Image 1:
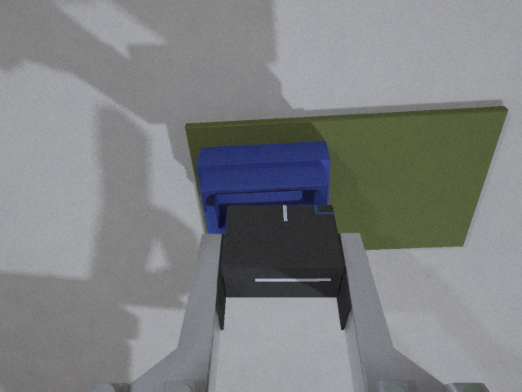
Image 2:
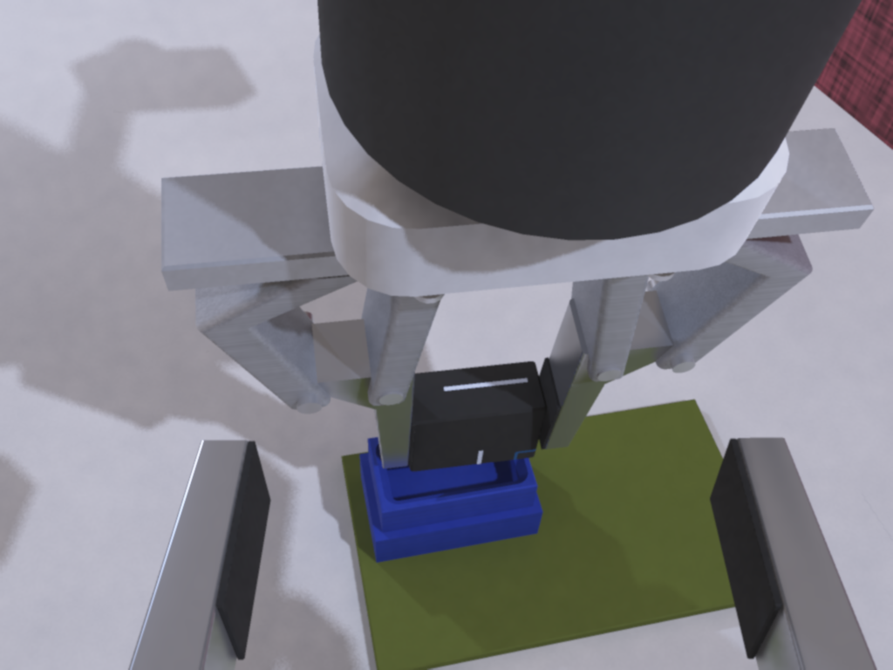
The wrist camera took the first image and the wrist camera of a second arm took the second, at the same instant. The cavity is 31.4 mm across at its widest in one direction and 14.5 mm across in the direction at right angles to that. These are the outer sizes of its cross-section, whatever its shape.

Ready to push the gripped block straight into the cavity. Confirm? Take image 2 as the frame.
Not yet. Tilt the gripped block's tail end 3° farther from the camera, pivoting on its leading end. Twist it 3° counterclockwise, as seen from its tail end. Move the gripped block 3.6 mm left and 3.0 mm closer to the camera. Then push it straight in.

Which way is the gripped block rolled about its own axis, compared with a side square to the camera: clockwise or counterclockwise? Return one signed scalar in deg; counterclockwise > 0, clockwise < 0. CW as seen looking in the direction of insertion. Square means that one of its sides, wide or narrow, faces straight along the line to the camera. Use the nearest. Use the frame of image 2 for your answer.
17

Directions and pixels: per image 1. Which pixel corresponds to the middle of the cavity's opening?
(265, 214)

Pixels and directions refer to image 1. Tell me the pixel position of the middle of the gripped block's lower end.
(279, 220)

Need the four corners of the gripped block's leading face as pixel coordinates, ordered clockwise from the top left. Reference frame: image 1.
(229, 205), (330, 205), (326, 234), (231, 235)

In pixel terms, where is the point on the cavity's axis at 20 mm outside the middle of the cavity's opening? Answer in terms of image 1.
(265, 263)

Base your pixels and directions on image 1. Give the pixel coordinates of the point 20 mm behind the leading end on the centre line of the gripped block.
(281, 275)

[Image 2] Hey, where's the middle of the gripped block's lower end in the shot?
(468, 441)

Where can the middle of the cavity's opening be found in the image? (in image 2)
(451, 461)

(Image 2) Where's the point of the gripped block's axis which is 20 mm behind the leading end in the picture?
(474, 396)

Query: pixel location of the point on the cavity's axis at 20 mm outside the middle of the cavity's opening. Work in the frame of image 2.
(455, 414)

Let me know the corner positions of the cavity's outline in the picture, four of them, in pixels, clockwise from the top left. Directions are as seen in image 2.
(382, 446), (505, 426), (521, 475), (393, 497)

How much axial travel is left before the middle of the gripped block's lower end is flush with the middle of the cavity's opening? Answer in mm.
5.0 mm

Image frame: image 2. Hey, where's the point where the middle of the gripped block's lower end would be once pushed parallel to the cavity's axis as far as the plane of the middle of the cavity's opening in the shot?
(467, 452)

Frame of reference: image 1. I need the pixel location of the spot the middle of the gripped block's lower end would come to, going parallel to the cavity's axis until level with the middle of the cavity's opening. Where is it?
(279, 209)

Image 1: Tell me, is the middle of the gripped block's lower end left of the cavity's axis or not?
no

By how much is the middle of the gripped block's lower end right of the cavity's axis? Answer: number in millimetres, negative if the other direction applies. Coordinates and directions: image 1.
4.3
